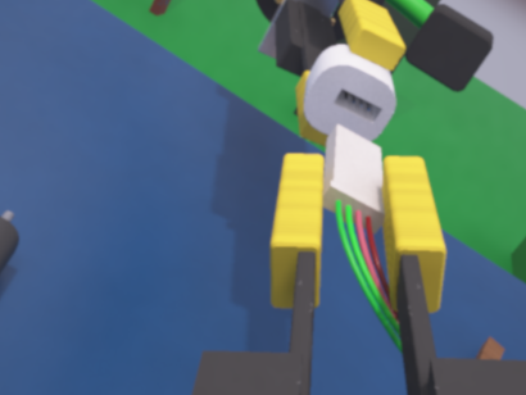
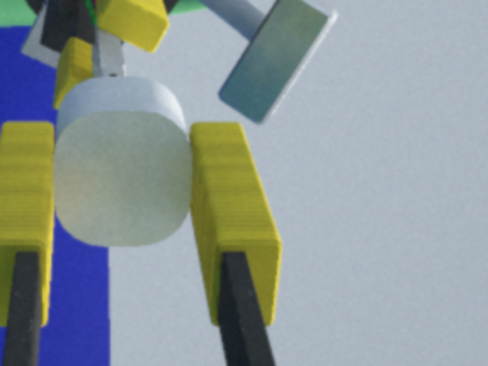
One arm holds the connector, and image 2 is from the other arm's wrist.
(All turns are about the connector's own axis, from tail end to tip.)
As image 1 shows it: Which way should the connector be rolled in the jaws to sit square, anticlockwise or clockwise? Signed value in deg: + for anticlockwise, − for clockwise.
29.7
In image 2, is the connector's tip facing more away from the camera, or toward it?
toward
